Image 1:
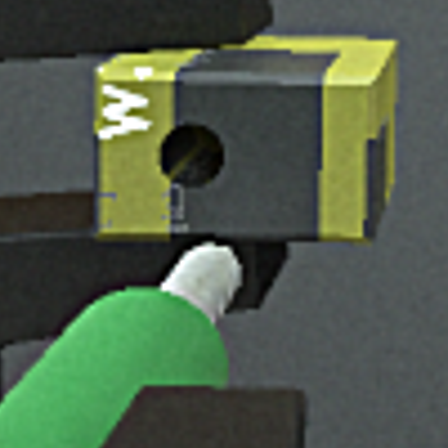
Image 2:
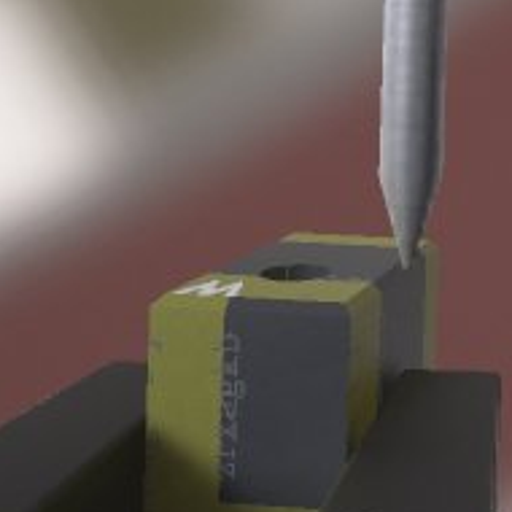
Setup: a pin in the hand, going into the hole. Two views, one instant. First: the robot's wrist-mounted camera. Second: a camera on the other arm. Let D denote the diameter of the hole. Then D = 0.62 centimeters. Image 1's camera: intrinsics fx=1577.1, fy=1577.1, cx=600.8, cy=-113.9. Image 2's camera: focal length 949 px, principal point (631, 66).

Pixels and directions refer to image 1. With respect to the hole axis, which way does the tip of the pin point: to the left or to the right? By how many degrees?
0 deg

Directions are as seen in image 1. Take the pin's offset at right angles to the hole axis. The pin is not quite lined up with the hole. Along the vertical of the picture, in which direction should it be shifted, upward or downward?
Upward

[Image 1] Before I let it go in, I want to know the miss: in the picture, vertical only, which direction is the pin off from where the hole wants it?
Down

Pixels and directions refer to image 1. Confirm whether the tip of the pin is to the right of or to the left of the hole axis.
right

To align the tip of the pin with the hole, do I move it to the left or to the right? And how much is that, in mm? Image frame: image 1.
left, 3.2 mm
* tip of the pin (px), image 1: (226, 250)
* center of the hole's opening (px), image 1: (191, 155)
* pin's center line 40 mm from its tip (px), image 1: (119, 406)
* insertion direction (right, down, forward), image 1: [-0.06, -0.04, 1.00]
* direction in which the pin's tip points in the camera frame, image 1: [-0.05, -0.04, 1.00]
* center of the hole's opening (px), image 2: (296, 272)
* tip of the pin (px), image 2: (407, 267)
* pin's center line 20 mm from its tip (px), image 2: (415, 47)
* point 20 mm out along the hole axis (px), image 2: (303, 44)
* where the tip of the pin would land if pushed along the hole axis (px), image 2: (407, 268)
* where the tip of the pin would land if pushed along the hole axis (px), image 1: (226, 250)

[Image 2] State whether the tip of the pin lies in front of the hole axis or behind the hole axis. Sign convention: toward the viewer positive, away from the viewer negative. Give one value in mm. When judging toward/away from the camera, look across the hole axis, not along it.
-0.4
